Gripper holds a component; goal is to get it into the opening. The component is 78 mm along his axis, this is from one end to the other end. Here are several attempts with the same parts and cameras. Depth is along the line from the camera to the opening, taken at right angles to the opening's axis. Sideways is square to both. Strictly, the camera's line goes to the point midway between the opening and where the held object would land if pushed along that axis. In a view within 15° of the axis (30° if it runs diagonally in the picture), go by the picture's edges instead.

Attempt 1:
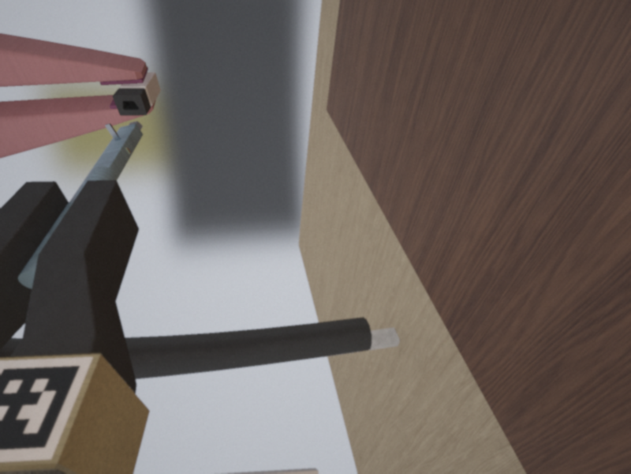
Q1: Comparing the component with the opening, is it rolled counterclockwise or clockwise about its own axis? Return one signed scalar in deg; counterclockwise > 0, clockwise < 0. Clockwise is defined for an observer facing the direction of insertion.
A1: 13

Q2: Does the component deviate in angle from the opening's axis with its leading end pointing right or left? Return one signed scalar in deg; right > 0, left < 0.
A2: 0

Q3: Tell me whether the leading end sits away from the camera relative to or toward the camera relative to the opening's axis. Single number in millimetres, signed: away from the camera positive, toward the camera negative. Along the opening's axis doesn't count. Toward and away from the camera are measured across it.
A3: 5

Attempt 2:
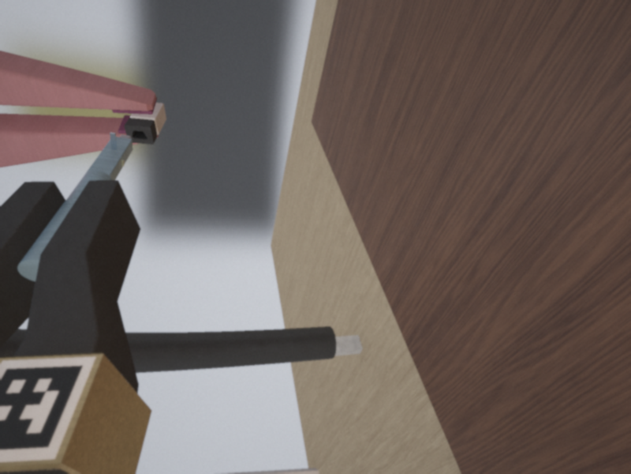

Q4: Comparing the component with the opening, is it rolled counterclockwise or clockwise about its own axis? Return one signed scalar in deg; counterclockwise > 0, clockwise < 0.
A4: -8

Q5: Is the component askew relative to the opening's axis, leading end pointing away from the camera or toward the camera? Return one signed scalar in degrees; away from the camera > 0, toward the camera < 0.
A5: 8
